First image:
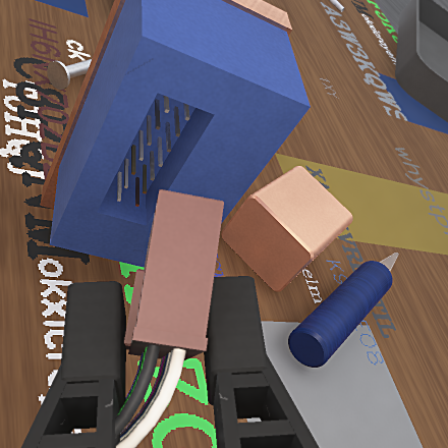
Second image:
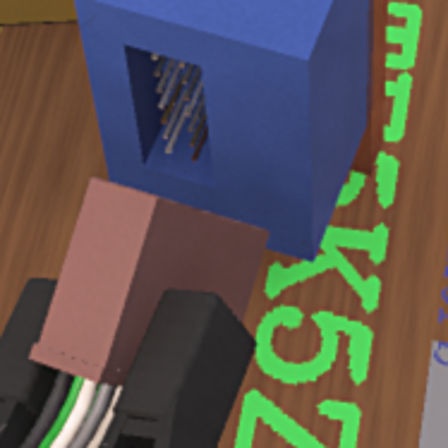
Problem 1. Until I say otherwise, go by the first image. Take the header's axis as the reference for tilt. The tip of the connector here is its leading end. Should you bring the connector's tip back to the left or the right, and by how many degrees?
The left, 11°
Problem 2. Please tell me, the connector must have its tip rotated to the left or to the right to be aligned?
To the left.
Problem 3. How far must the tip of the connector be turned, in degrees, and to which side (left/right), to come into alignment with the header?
11 degrees, left
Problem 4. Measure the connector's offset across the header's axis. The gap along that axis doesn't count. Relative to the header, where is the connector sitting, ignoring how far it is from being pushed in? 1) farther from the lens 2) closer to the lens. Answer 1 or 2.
1
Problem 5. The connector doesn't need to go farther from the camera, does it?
No, it doesn't.
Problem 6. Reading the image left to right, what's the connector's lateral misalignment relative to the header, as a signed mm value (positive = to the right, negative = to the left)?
+5.4 mm
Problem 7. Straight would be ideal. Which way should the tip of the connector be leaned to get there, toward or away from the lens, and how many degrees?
Away from the lens, 24°
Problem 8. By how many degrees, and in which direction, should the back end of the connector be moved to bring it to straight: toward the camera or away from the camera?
24°, toward the camera
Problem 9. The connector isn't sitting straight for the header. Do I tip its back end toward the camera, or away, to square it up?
Toward
